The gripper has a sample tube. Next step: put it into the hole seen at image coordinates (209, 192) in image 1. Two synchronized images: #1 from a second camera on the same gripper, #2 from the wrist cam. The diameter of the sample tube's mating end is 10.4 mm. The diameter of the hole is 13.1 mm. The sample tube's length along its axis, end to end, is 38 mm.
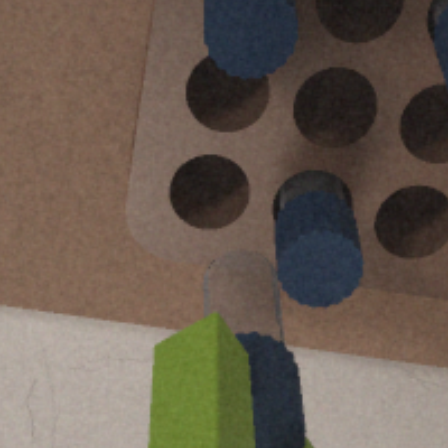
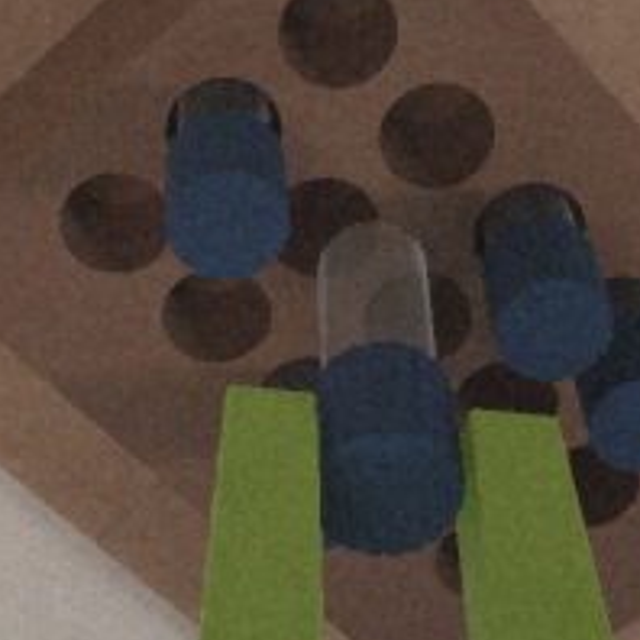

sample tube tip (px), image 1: (240, 280)
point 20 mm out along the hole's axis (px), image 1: (209, 249)
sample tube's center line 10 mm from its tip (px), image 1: (243, 317)
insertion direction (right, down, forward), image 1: [0.04, -0.61, 0.79]
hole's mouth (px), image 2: (337, 33)
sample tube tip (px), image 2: (371, 264)
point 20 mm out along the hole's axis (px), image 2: (349, 117)
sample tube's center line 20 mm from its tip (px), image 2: (379, 377)
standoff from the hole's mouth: 3.9 cm
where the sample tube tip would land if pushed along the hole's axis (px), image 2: (346, 86)
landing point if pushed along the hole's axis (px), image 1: (236, 164)
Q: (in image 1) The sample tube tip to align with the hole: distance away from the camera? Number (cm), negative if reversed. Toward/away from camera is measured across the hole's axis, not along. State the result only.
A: 0.5
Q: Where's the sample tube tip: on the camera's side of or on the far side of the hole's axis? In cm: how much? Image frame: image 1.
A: 0.5 cm to the camera's side
